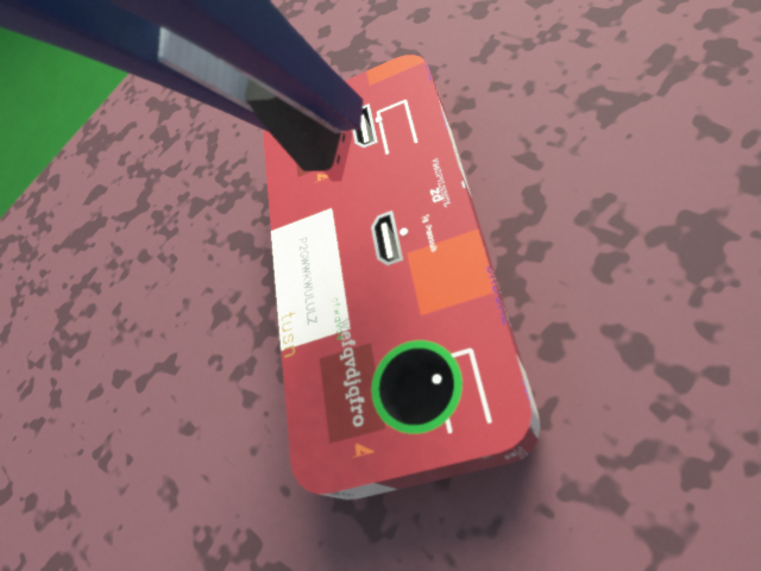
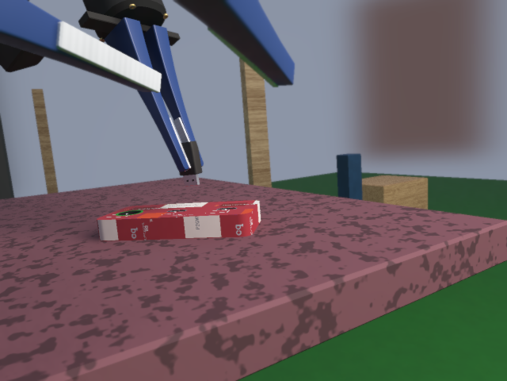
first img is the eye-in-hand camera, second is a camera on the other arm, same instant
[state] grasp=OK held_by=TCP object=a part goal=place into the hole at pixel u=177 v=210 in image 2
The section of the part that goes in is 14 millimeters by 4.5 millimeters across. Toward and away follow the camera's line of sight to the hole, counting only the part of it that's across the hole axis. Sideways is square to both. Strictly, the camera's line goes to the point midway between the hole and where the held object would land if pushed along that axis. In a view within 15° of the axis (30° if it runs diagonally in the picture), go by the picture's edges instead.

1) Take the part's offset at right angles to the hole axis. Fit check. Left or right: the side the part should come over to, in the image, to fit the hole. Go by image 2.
Left
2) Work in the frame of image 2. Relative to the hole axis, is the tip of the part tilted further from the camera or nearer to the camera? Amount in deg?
Nearer, 1°
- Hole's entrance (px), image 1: [385, 238]
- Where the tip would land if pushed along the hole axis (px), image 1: [368, 199]
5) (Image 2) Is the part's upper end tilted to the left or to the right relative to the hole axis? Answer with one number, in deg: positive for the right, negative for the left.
-4
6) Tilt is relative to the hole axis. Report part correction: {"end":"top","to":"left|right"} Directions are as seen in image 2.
{"end":"top","to":"right"}
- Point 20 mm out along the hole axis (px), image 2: [174, 186]
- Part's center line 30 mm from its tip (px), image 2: [186, 148]
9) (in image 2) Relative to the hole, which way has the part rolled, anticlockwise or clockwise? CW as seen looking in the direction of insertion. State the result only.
Clockwise
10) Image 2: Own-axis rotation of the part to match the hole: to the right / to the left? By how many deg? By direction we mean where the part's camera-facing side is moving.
Right, 23°
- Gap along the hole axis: 20 mm
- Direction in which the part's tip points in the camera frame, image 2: [0.15, 0.98, 0.13]
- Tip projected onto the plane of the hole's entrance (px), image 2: [195, 209]
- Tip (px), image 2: [193, 185]
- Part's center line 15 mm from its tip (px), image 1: [314, 123]
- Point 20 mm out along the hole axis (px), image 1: [357, 200]
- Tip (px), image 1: [339, 158]
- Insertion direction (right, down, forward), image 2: [0.08, 0.99, 0.14]
